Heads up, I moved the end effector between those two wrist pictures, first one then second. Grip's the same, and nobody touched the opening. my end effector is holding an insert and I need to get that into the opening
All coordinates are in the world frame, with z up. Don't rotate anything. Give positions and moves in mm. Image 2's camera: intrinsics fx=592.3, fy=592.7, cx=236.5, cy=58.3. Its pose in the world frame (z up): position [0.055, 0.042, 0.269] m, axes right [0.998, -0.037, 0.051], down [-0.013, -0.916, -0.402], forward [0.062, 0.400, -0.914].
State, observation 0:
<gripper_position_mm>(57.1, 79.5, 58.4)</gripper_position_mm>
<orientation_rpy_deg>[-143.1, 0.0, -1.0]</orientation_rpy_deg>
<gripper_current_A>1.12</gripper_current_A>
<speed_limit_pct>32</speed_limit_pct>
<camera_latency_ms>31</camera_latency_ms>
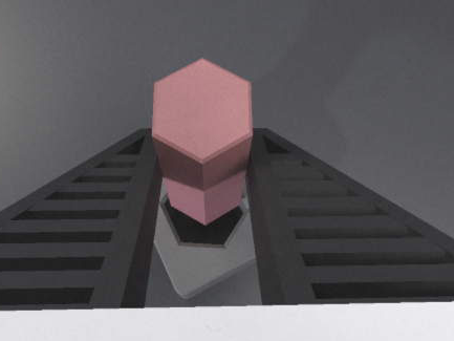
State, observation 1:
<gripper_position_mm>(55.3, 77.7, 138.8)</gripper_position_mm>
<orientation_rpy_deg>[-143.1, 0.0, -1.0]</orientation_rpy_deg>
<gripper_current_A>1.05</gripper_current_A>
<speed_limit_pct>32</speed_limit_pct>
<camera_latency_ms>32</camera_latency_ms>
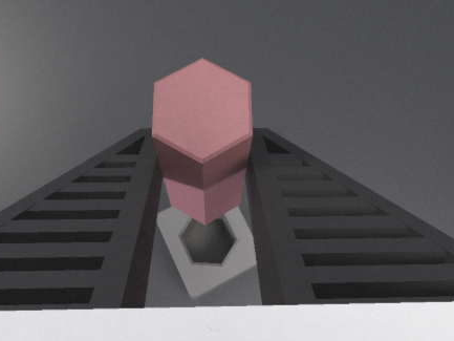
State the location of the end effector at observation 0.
(57.1, 79.5, 58.4)
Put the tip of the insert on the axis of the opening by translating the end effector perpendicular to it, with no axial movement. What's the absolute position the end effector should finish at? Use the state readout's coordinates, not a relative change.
(56.9, 74.4, 138.8)
